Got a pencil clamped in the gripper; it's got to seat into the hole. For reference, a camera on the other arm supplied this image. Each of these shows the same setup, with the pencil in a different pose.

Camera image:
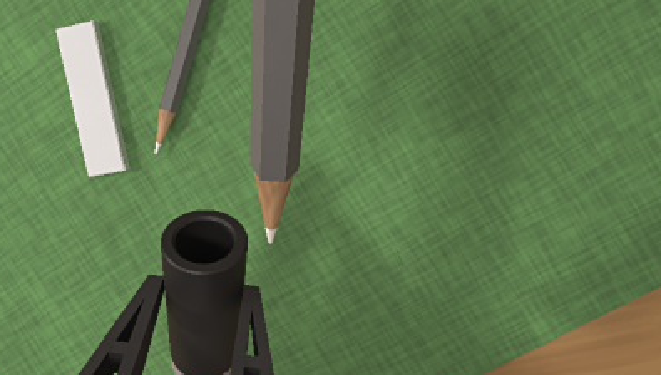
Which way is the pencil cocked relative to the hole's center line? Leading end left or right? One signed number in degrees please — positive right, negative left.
2
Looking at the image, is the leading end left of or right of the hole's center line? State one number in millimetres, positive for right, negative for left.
13.7
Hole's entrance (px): [204, 238]
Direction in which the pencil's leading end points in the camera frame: [-0.06, 0.74, 0.67]

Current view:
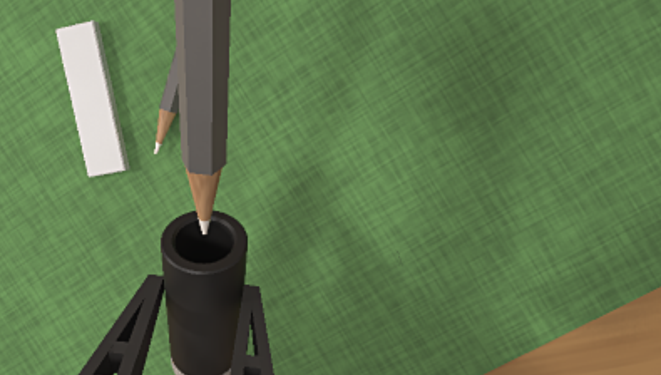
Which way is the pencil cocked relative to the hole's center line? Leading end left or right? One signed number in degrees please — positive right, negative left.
0
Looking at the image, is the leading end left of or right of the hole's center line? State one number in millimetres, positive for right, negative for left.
0.0
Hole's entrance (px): [204, 238]
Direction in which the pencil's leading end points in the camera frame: [-0.10, 0.76, 0.65]

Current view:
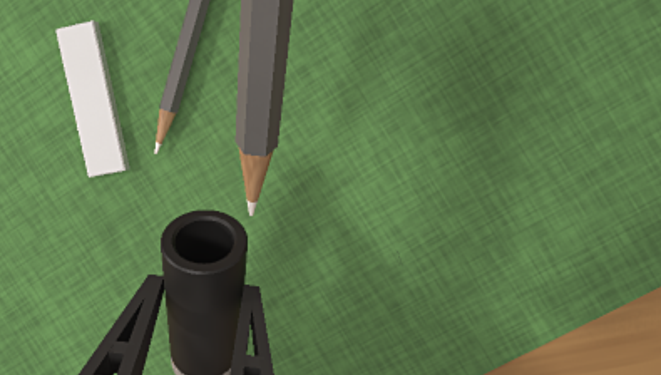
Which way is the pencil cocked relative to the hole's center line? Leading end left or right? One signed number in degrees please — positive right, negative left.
0
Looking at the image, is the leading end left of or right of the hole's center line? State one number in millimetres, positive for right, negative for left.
10.0
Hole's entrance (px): [204, 238]
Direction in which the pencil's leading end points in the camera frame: [-0.10, 0.76, 0.65]

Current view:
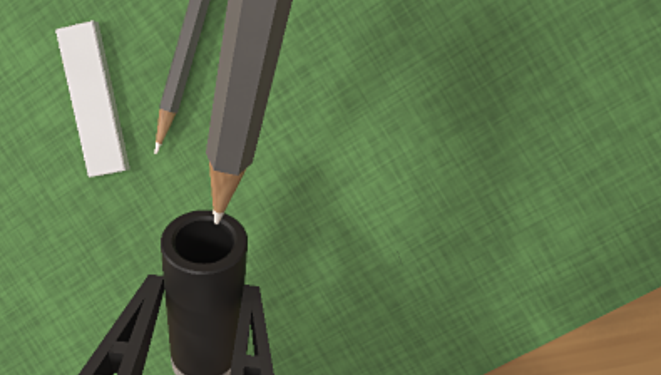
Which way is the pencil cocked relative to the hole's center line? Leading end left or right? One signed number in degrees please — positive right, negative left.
-6
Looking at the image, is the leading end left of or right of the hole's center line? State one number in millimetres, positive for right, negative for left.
2.5
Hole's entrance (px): [204, 238]
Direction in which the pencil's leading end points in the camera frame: [-0.22, 0.65, 0.73]

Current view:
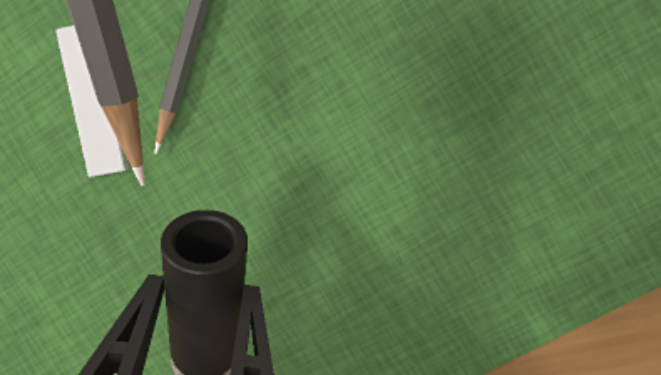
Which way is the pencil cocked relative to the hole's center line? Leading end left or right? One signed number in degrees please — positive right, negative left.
9
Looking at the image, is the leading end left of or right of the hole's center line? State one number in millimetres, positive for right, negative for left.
-12.2
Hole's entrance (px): [204, 238]
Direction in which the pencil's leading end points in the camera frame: [0.11, 0.87, 0.49]

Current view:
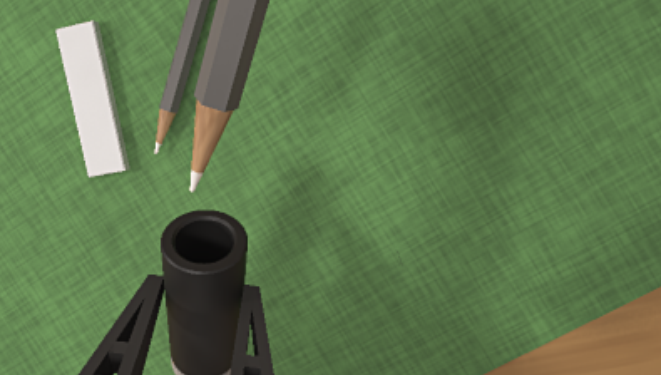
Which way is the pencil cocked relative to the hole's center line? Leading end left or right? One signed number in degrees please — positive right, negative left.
-14
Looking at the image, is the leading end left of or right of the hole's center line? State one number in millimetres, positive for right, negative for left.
-2.4
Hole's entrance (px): [204, 238]
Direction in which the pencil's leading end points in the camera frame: [-0.31, 0.85, 0.43]

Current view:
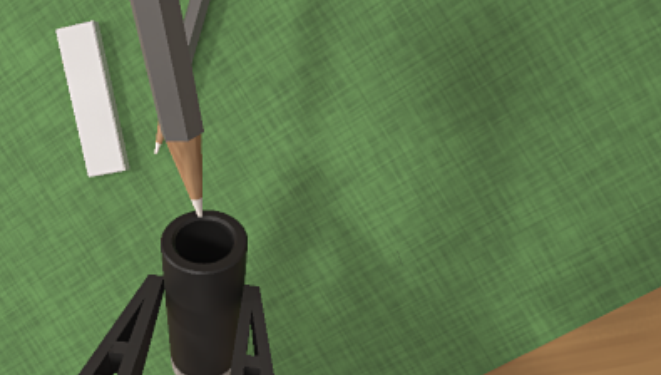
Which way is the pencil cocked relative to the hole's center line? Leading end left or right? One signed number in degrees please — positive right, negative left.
9
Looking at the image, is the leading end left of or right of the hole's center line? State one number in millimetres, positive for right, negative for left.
-0.8
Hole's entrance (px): [204, 238]
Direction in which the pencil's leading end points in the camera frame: [0.08, 0.85, 0.52]

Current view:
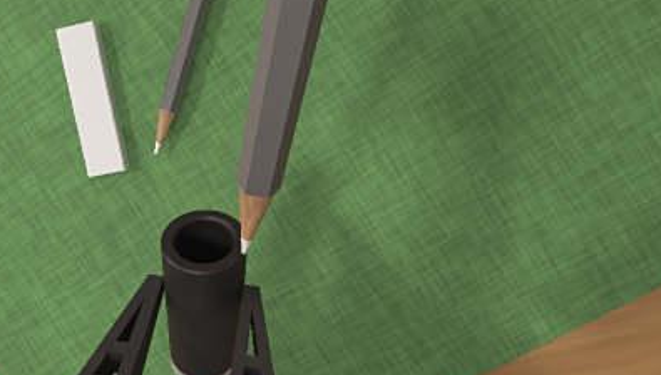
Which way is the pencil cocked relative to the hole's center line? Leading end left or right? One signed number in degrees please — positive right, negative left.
-5
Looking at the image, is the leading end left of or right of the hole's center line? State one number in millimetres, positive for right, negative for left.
8.4
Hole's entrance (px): [204, 238]
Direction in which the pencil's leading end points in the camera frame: [-0.19, 0.75, 0.64]
